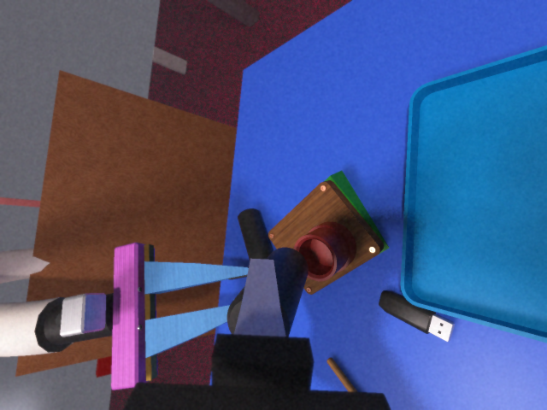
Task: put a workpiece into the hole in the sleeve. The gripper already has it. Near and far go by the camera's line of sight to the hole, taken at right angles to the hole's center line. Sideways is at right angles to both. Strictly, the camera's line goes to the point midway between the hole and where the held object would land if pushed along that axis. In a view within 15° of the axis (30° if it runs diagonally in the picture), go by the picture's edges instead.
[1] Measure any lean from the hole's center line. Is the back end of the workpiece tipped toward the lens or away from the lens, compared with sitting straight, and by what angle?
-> Toward the lens, 20°
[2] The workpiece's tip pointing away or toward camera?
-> away
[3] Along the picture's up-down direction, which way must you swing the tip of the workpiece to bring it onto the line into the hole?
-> Downward
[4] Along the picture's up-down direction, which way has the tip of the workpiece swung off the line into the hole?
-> Upward
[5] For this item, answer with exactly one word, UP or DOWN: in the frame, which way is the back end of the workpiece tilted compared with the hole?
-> DOWN
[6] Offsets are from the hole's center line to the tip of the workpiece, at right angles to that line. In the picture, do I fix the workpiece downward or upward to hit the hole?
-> Fix it downward in the picture.
